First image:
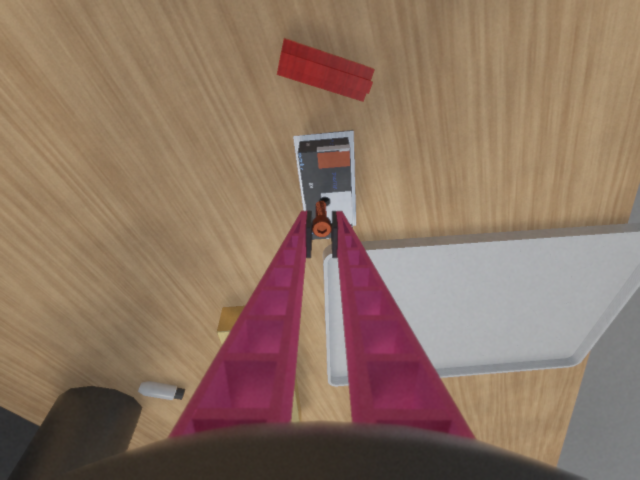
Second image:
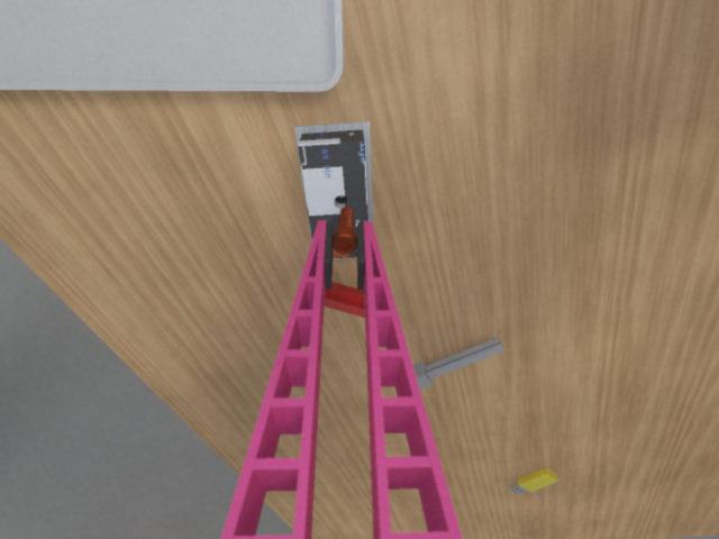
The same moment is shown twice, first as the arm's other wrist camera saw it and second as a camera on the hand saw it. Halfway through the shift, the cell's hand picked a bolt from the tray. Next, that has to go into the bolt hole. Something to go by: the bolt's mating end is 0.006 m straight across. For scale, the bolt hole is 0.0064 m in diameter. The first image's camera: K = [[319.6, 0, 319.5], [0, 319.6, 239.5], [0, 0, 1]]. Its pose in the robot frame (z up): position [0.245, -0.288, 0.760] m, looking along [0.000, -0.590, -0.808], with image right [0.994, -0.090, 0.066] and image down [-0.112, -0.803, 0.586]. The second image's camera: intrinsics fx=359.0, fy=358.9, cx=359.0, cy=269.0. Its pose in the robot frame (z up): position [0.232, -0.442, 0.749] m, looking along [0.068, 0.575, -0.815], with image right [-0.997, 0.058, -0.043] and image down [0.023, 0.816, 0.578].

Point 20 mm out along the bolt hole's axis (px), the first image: (325, 221)
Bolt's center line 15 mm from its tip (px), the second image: (345, 231)
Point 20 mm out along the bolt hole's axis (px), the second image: (340, 223)
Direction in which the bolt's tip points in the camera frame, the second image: [0.00, -0.62, 0.79]
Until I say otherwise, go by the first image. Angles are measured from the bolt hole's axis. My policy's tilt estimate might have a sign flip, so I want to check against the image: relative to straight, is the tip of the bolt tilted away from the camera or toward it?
The tip is tilted away from the camera.
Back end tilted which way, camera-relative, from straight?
Toward the camera.
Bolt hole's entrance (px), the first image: (324, 201)
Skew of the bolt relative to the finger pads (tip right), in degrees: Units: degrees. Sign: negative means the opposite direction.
-2
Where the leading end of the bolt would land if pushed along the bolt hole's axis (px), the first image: (320, 199)
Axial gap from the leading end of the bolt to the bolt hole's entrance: 7 mm
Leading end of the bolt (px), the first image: (320, 205)
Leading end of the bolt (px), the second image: (346, 212)
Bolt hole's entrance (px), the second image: (341, 202)
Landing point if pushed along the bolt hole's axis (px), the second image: (346, 205)
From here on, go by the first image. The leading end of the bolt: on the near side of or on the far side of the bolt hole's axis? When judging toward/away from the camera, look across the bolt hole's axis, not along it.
Near side
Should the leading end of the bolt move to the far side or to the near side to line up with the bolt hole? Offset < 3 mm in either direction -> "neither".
neither
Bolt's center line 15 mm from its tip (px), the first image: (321, 219)
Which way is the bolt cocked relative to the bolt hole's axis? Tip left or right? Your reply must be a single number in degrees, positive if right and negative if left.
-2
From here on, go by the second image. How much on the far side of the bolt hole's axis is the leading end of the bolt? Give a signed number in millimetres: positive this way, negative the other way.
1
